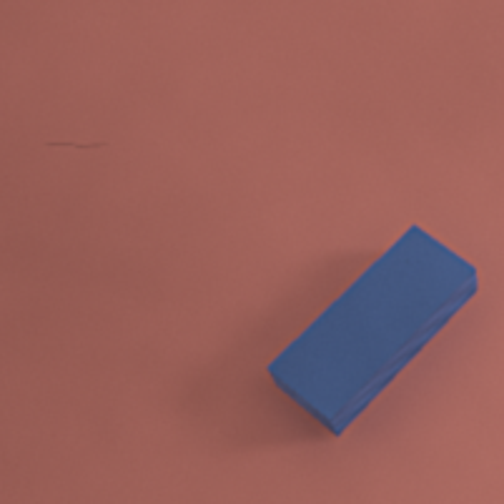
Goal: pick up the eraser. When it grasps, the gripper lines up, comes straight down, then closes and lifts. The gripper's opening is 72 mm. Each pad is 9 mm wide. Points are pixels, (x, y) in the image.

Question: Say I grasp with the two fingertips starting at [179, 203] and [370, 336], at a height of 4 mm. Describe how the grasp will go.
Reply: A finger hits the eraser on the way in.
